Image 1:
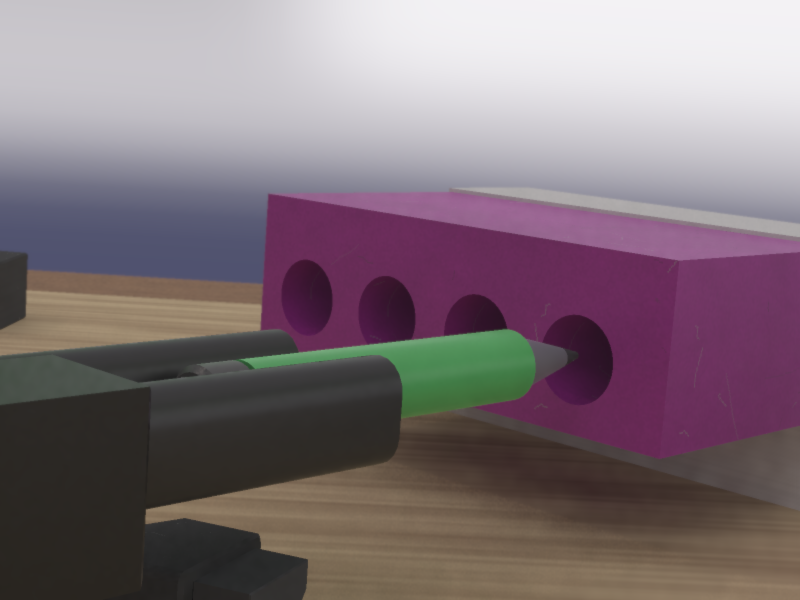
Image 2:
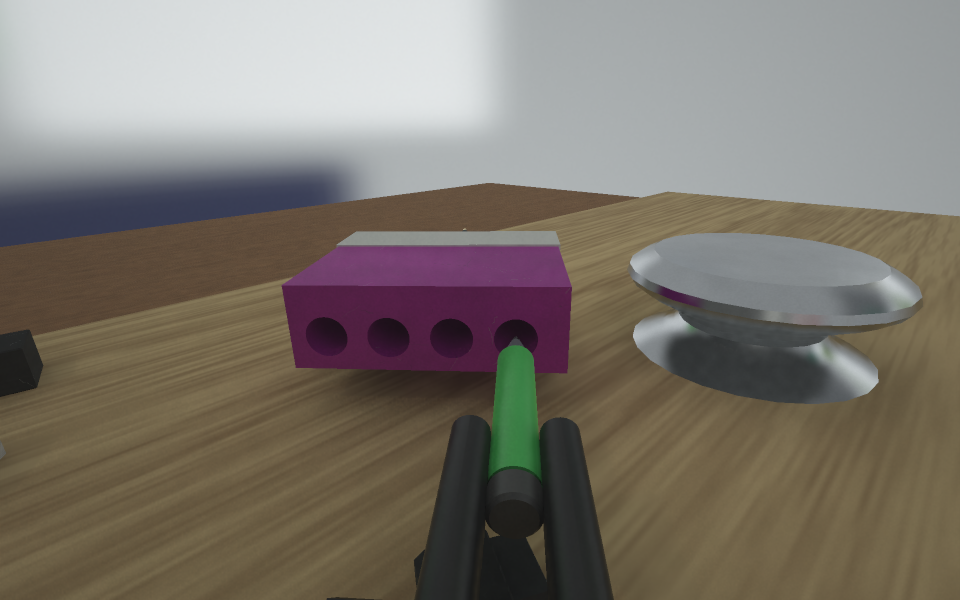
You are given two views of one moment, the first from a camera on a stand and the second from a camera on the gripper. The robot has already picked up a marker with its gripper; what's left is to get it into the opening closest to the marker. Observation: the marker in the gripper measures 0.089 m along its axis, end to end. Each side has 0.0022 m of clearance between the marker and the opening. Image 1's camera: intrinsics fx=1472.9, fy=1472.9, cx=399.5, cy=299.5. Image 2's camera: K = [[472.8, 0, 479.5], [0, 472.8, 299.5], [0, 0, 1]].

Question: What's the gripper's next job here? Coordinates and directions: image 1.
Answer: It's lined up and straight, so slide it straight in.
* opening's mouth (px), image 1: (576, 360)
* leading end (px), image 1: (575, 355)
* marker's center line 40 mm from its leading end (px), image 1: (428, 375)
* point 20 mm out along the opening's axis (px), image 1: (506, 369)
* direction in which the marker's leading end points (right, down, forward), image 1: [0.70, -0.06, 0.71]
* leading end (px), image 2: (515, 337)
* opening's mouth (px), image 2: (515, 339)
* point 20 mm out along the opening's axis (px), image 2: (515, 364)
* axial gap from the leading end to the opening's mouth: 0 mm
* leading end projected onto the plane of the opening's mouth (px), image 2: (515, 337)
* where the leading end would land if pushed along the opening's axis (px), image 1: (576, 355)

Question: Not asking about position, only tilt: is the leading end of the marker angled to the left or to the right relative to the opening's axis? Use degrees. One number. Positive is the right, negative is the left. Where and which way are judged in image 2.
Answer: 0.0

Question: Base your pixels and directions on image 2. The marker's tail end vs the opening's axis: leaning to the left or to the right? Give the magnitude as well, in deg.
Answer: 0.0 deg
